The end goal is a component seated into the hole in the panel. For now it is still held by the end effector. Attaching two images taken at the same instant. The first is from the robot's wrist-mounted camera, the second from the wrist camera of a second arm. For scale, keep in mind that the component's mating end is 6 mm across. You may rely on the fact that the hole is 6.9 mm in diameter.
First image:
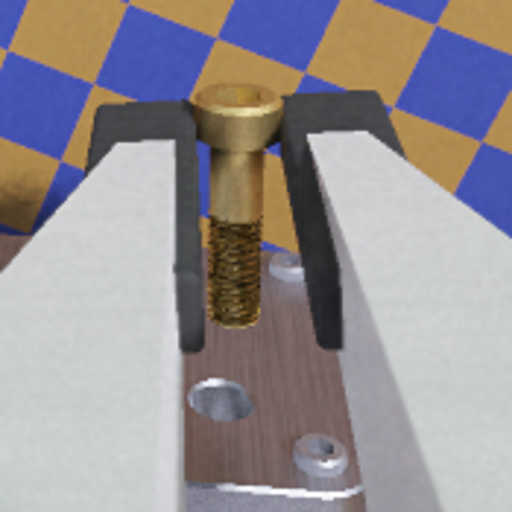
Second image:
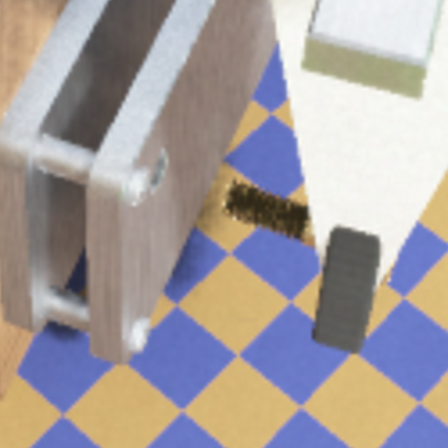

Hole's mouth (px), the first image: (222, 399)
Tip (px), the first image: (233, 316)
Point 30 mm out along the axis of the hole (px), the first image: (235, 161)
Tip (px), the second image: (227, 196)
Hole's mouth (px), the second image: (160, 170)
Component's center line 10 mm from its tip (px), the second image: (290, 218)
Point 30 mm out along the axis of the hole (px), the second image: (347, 235)
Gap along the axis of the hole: 11 mm
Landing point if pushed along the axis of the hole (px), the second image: (158, 172)
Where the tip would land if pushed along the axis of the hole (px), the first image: (228, 401)
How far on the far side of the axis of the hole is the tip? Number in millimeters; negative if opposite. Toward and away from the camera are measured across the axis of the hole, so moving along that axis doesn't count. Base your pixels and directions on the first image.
0
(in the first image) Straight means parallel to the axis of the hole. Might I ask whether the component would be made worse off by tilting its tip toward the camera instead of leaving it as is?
Yes
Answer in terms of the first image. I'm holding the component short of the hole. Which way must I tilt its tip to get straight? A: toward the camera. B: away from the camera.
B
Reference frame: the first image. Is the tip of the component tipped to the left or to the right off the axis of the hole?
Right
